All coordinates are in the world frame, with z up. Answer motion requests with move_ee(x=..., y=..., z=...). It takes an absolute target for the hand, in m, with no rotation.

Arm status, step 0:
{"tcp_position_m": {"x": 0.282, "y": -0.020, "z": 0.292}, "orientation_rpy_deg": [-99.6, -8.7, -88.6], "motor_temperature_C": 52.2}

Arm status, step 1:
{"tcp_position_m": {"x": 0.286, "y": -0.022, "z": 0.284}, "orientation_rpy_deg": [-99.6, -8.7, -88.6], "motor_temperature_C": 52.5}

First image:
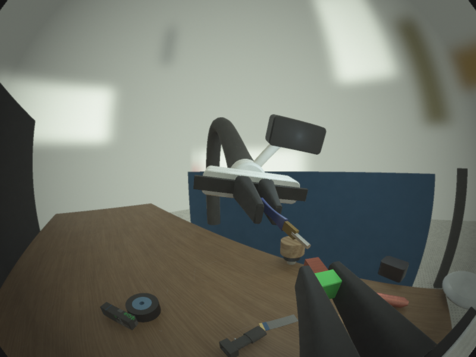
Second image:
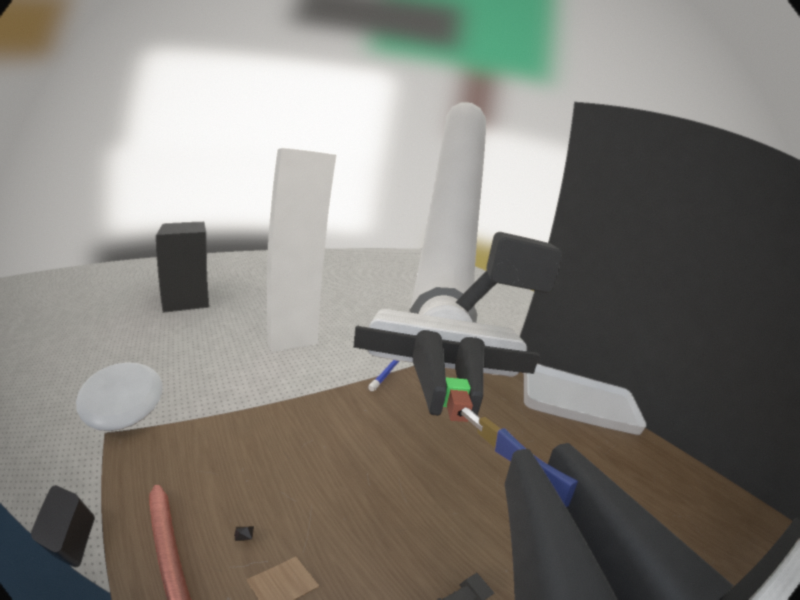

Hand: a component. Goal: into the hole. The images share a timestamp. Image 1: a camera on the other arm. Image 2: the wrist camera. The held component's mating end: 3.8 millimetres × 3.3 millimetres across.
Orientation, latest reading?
[-99.6, -8.7, -88.6]
